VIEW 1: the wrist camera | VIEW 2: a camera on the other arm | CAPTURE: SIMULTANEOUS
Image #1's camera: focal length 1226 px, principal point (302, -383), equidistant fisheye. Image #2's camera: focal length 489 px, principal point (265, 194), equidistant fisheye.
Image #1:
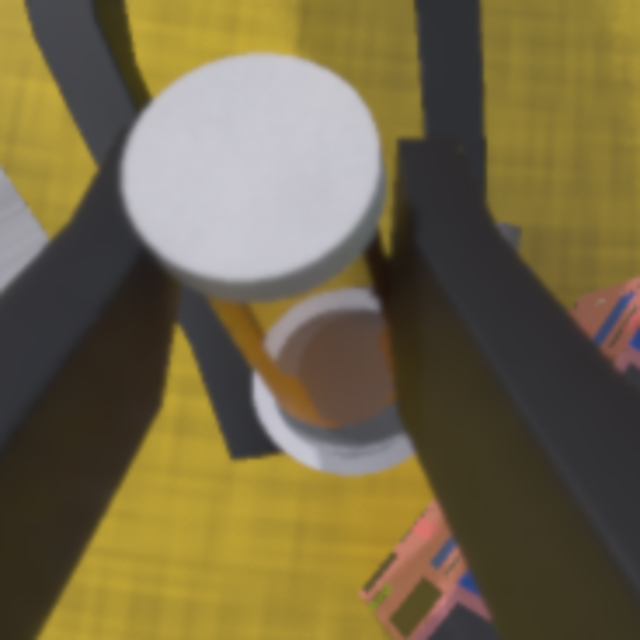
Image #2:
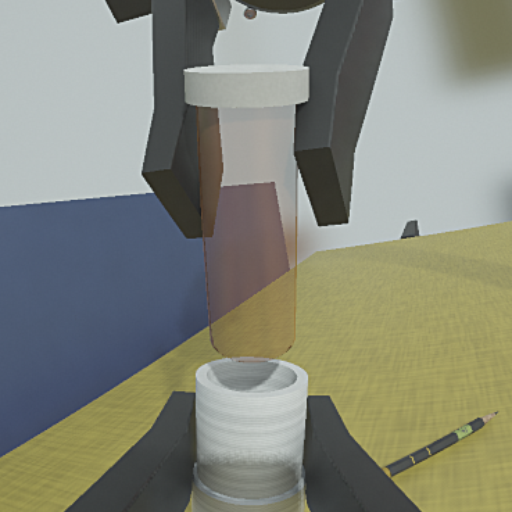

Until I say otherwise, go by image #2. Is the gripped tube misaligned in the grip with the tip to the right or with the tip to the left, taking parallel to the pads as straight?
Left
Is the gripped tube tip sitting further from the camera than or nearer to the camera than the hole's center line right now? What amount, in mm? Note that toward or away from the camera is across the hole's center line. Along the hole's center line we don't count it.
Nearer, 3.3 mm
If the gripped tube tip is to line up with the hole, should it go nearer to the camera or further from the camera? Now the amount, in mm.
Further, 3.3 mm
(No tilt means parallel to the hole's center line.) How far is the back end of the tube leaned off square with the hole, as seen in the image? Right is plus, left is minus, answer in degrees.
-3°
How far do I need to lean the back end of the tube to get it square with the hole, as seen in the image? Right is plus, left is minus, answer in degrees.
3°
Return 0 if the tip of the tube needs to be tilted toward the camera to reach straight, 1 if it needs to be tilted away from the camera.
0
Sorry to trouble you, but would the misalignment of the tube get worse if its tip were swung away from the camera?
Yes
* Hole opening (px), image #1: (351, 382)
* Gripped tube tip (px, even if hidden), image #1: (337, 360)
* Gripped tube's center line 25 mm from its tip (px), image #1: (306, 293)
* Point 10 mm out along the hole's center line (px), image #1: (343, 384)
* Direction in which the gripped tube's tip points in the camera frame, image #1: [0.15, 0.78, 0.60]
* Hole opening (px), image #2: (252, 375)
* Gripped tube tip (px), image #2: (252, 339)
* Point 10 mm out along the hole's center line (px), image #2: (253, 334)
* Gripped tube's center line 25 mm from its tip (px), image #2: (250, 235)
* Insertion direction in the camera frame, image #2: [-0.03, 1.00, 0.00]
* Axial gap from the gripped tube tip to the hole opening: 9.7 mm
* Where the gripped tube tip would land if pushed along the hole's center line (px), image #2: (251, 380)
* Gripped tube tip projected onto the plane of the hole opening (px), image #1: (344, 359)
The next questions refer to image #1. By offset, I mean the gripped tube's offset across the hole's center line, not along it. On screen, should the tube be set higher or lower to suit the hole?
lower
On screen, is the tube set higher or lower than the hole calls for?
higher
